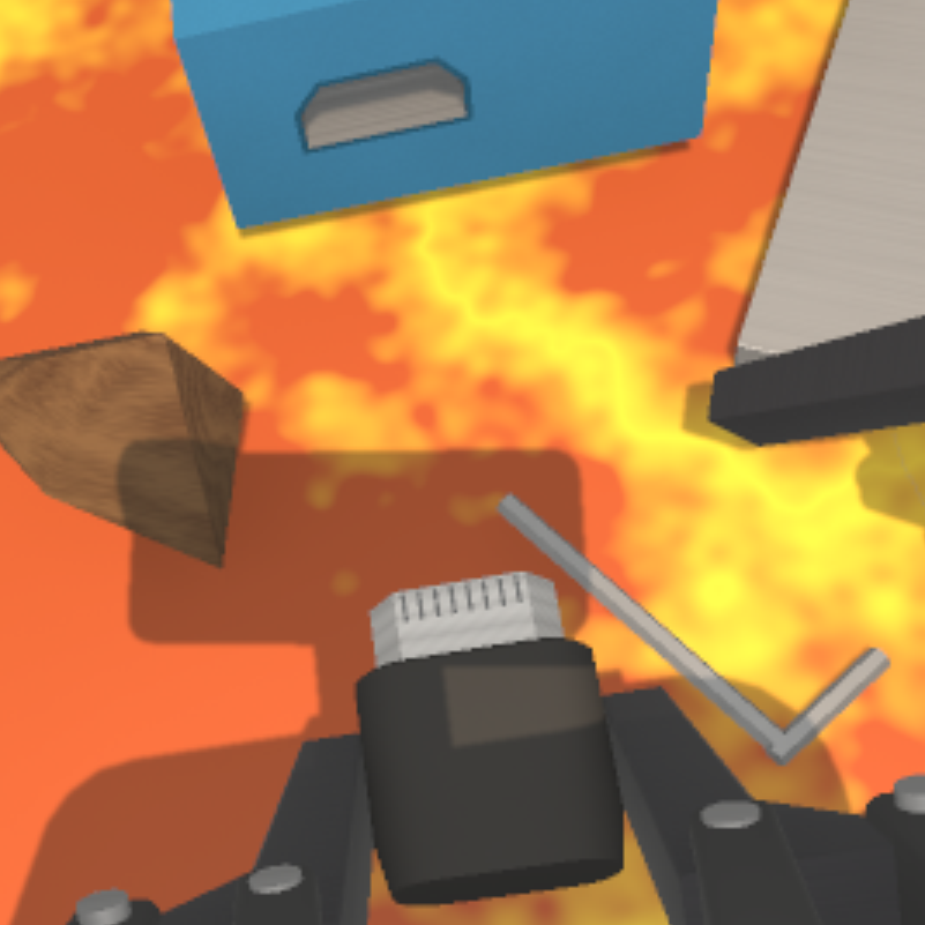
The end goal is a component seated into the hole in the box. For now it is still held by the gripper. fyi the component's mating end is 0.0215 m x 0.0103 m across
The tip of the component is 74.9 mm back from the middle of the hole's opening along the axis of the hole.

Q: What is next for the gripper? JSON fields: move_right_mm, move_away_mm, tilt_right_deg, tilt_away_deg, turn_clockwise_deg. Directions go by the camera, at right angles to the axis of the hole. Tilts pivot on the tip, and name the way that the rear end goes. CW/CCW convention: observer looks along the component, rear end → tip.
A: {"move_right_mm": 0.0, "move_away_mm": 0.3, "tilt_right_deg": 0, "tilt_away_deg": 0, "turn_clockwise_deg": 0}
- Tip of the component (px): [461, 598]
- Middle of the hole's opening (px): [382, 104]
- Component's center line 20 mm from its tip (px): [486, 760]
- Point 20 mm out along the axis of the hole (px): [401, 222]
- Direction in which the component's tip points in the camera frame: [-0.10, -0.92, 0.38]
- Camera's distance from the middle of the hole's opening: 21.4 cm
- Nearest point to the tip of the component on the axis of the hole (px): [461, 599]
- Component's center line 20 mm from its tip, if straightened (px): [486, 760]
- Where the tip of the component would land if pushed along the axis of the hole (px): [381, 102]
